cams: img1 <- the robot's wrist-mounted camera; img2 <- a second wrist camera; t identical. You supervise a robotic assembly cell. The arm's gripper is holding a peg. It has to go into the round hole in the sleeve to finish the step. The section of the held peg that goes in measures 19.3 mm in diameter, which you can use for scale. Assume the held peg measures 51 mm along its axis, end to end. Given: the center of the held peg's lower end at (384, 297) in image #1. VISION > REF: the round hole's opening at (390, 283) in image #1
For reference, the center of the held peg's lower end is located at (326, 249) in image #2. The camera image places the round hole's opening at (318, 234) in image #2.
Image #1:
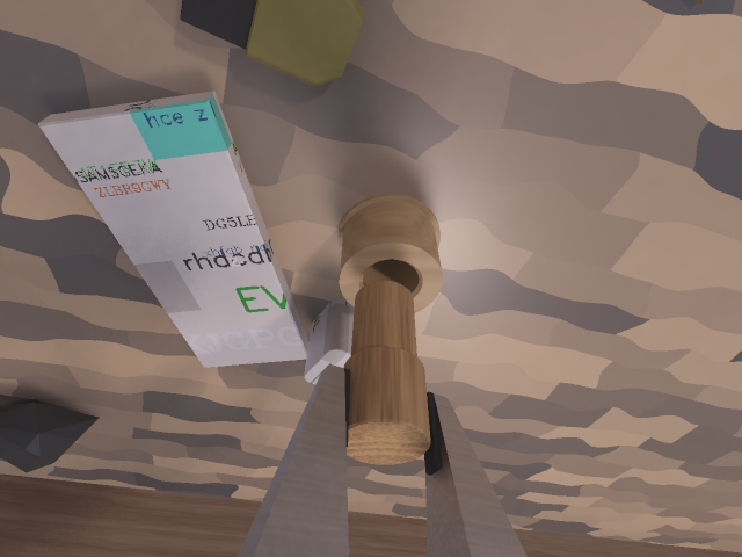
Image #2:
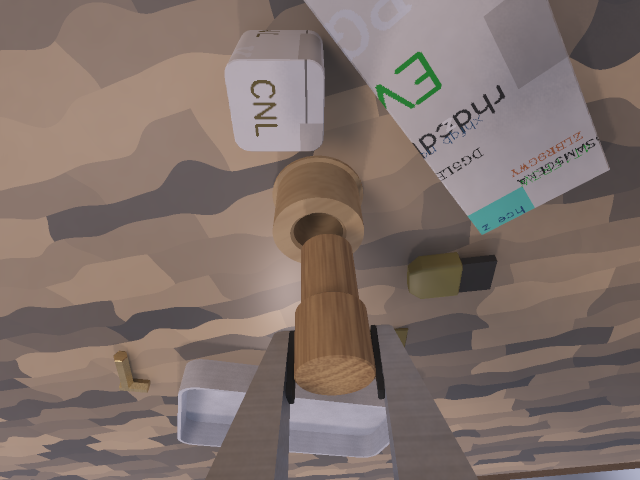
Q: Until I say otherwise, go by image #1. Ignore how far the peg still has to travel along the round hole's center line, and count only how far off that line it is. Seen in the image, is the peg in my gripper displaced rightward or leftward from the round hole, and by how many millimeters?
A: Leftward, 2.5 mm

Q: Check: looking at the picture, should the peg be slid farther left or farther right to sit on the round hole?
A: Farther right

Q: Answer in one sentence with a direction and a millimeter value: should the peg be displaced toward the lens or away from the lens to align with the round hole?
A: It should be displaced 1.6 mm away from the lens.

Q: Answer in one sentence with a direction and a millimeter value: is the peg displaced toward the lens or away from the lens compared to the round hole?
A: It is displaced 1.6 mm toward the lens.

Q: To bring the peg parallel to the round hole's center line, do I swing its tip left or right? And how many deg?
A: Left, 1°

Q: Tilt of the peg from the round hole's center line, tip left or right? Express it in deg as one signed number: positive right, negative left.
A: 1
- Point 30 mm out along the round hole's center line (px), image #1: (394, 352)
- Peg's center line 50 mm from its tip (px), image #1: (383, 441)
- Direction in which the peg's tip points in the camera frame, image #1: [0.02, -0.67, 0.74]
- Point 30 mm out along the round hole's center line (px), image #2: (319, 294)
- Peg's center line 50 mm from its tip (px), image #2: (335, 374)
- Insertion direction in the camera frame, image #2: [-0.01, -0.69, 0.73]
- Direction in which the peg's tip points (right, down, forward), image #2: [-0.04, -0.68, 0.73]
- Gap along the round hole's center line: 8.5 mm
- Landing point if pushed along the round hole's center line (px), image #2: (325, 234)
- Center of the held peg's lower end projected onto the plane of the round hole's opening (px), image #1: (383, 280)

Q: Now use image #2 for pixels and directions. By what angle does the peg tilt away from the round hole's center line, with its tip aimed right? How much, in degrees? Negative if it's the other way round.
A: -1

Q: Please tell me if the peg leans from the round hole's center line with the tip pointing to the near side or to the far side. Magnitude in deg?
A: 0°

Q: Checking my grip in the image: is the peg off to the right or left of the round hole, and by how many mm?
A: Right, 2.9 mm
